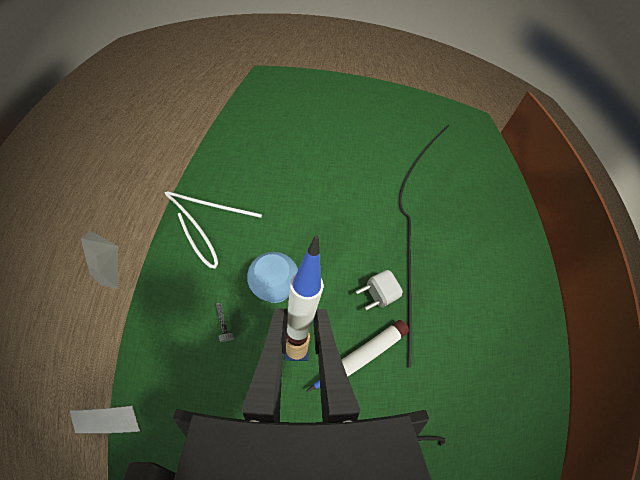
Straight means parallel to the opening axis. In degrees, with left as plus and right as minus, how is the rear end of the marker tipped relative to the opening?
-3°
